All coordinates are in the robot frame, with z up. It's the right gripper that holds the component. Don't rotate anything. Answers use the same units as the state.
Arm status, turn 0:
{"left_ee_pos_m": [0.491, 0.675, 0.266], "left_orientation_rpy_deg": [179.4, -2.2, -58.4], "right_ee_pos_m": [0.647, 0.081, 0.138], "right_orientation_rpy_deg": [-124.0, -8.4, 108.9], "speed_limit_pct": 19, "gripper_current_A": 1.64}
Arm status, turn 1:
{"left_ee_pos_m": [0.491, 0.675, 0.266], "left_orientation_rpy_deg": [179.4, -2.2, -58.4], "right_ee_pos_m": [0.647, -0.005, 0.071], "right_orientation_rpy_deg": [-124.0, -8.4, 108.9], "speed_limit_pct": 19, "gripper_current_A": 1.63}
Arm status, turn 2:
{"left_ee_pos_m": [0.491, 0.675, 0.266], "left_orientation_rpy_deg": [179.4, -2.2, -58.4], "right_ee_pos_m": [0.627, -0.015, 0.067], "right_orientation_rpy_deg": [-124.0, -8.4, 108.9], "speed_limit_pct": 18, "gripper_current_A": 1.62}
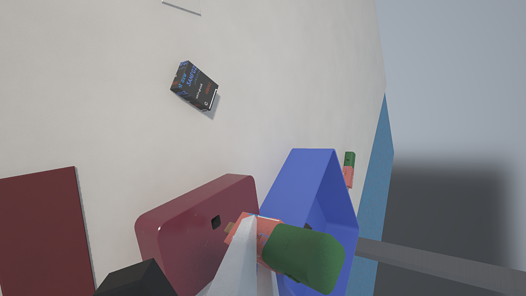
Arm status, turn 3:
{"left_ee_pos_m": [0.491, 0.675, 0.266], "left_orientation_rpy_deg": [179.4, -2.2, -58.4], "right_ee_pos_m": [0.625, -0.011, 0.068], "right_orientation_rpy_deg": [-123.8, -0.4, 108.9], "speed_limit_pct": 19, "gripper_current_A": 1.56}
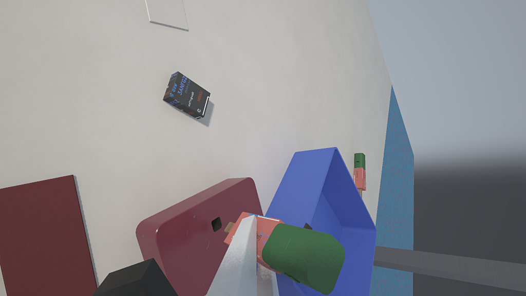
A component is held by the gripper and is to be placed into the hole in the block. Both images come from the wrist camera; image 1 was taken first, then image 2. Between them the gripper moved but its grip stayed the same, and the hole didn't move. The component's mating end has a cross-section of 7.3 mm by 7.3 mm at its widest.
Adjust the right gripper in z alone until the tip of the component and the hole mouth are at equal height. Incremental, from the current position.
[0.000, 0.000, -0.013]

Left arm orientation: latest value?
[179.4, -2.2, -58.4]
